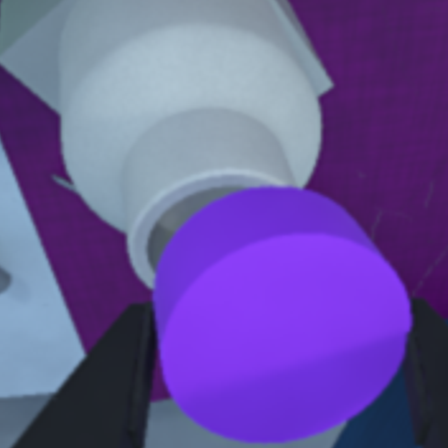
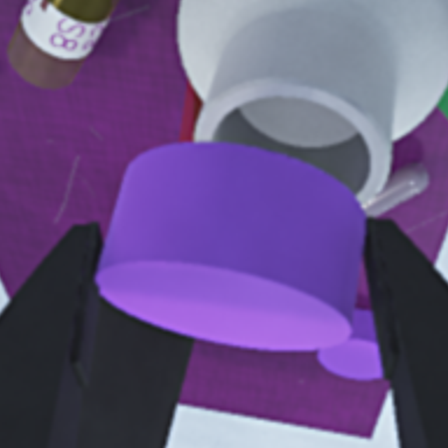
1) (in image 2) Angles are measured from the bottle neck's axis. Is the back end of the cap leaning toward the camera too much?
No
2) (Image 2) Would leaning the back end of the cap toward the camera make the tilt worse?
No
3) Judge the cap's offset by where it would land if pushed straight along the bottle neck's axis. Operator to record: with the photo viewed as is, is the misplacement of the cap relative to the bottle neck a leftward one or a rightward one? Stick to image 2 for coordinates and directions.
Leftward
